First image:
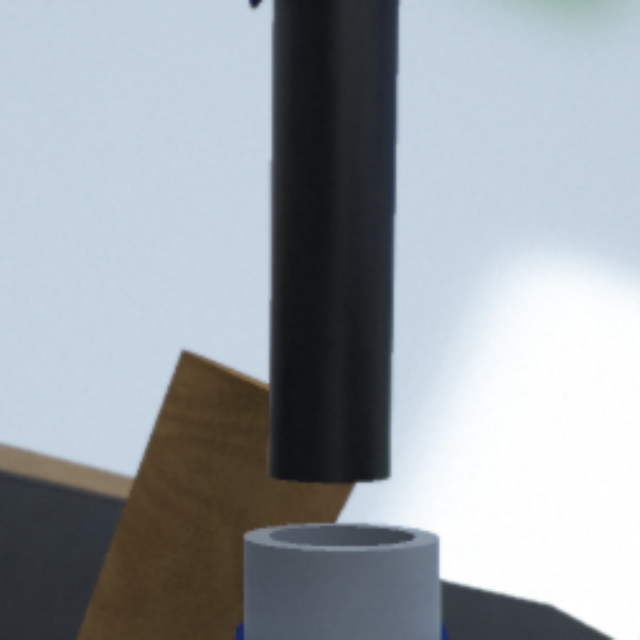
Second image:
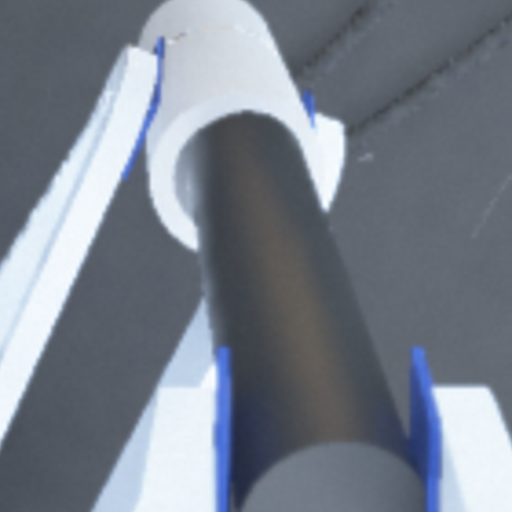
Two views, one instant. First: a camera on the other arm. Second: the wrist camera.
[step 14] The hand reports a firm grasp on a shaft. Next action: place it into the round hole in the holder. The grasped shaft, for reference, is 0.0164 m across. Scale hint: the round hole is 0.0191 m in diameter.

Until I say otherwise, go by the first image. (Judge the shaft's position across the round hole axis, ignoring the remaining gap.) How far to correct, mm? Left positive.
-1.6 mm
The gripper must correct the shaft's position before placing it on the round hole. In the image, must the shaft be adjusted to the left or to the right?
To the right
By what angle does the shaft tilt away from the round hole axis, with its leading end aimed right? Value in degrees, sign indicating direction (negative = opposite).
-1
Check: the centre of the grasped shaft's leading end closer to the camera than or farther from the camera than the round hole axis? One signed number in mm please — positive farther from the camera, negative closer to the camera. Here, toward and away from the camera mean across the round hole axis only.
4.3
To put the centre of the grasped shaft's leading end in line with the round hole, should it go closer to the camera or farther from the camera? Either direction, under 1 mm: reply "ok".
closer
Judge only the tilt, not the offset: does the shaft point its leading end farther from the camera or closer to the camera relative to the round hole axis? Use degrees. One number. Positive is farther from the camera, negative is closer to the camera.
2
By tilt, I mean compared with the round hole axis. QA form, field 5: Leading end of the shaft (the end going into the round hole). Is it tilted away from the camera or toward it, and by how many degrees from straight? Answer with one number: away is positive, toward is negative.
2°
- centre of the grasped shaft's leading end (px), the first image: [329, 475]
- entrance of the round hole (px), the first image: [341, 535]
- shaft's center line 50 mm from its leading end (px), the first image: [334, 95]
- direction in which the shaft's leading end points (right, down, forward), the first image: [-0.01, 1.00, 0.07]
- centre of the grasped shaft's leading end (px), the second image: [245, 165]
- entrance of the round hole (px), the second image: [238, 177]
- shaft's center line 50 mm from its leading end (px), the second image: [292, 353]
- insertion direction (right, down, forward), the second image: [-0.09, -0.29, 0.95]
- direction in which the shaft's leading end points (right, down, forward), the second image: [-0.09, -0.33, 0.94]
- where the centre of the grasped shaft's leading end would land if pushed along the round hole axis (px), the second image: [240, 147]
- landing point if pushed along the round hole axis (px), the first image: [329, 530]
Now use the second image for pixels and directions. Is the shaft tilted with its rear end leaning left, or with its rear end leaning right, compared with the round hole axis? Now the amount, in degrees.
left, 1°
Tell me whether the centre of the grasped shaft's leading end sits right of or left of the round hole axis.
right
